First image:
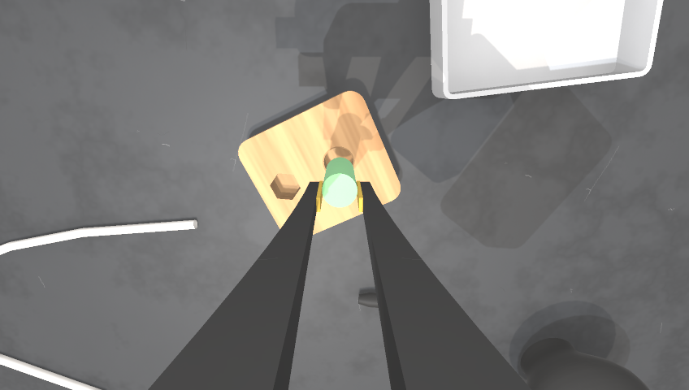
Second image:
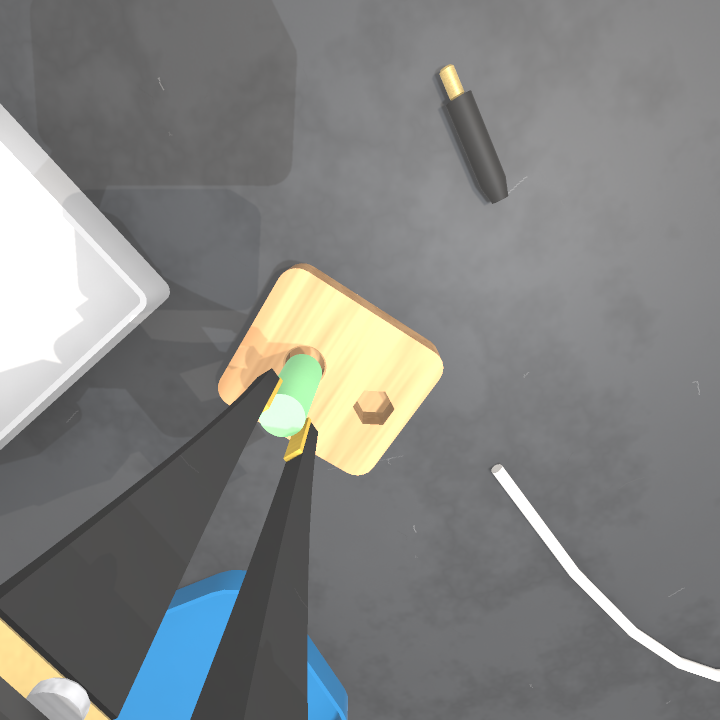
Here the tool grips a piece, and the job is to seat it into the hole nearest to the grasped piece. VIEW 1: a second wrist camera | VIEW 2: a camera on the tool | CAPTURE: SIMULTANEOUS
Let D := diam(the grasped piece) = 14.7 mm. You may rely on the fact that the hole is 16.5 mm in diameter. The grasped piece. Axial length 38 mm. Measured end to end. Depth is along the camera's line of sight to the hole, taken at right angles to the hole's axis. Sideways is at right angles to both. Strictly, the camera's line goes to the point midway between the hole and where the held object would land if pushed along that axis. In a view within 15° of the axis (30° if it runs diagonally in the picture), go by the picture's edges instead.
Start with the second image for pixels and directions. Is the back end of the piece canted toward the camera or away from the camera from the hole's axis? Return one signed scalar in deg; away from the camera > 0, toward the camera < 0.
1.8

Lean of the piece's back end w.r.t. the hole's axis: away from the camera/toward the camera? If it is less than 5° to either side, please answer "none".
none

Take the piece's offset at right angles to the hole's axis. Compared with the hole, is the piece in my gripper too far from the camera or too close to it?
It's too close to the camera.

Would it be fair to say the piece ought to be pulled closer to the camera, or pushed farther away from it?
pushed
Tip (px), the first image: (340, 171)
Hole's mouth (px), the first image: (338, 162)
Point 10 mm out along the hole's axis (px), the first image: (338, 166)
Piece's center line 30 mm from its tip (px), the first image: (339, 186)
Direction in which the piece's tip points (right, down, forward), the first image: [0.01, -0.28, 0.96]
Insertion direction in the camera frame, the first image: [0.00, -0.32, 0.95]
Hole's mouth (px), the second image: (304, 366)
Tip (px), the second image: (303, 372)
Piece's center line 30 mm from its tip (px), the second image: (286, 405)
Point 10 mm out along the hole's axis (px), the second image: (300, 374)
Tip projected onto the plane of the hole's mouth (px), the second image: (307, 362)
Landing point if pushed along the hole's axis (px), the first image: (340, 165)
